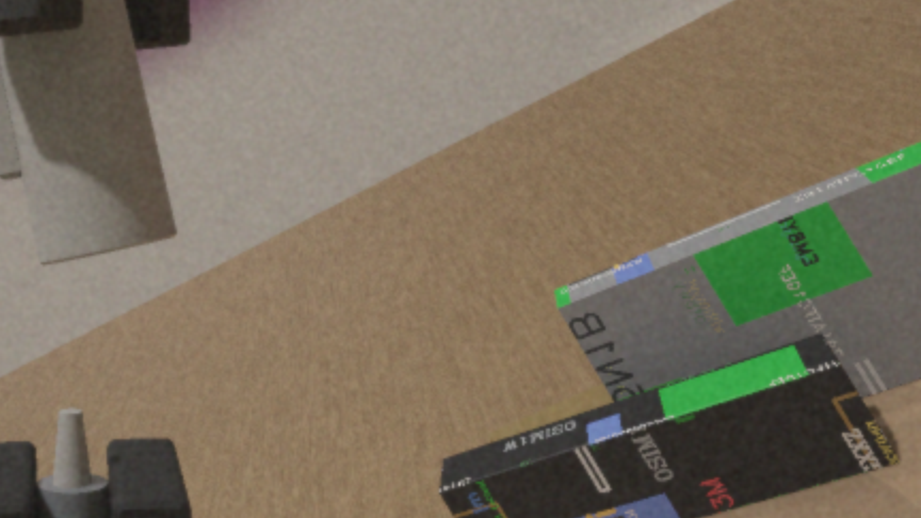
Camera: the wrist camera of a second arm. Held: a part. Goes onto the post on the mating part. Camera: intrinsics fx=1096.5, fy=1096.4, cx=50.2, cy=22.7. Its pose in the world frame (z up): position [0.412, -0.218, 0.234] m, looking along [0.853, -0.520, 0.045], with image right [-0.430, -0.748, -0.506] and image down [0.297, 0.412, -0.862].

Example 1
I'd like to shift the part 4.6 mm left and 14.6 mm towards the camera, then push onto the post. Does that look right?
No. That move goes the wrong way. Swing the part's rear end 10° right and 4° towards the camera, pivoting on its leading end. Move the part 4.6 mm left and 14.6 mm away from the camera. Then guide it straight on.
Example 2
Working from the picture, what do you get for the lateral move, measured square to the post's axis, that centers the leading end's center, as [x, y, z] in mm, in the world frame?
[14.8, -3.7, 1.1]
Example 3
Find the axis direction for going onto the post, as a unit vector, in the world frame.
[0.18, 0.45, -0.87]
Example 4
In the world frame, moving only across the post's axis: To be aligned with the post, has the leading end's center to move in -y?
Yes
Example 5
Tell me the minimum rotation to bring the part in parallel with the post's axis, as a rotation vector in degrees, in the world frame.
[7, -8, -3]
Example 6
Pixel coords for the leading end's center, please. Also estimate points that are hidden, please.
(108, 250)
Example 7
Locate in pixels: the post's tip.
(70, 411)
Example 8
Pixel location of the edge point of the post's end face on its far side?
(70, 408)
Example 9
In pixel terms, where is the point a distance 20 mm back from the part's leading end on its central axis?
(67, 57)
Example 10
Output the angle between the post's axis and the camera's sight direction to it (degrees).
78°
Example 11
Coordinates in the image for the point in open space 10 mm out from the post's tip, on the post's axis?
(67, 319)
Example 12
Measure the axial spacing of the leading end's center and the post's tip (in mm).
18.6 mm
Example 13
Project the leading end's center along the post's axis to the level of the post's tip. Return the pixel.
(115, 444)
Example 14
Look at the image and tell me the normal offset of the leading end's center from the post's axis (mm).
15.3 mm
